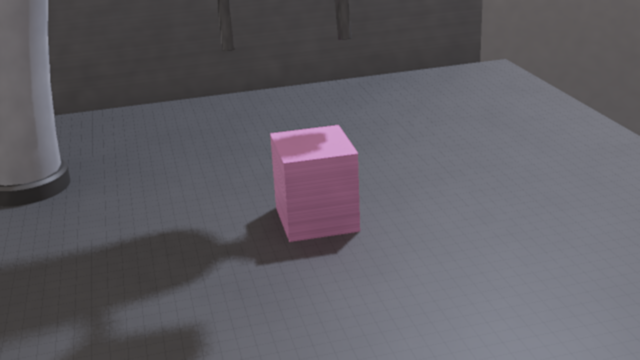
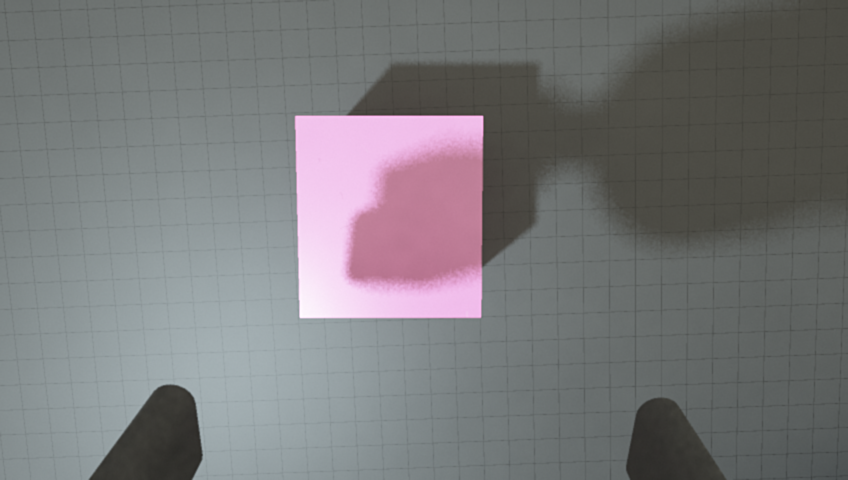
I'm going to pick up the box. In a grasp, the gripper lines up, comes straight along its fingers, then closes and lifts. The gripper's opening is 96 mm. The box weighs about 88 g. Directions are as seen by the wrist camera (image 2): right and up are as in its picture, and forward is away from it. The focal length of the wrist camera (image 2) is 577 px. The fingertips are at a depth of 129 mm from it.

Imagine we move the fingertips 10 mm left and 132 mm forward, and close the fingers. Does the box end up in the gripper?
No.

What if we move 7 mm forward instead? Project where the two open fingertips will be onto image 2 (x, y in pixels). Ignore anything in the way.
(210, 419) and (620, 429)

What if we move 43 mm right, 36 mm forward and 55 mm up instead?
(400, 195) and (735, 204)

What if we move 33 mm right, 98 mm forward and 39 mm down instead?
(379, 446) and (624, 452)
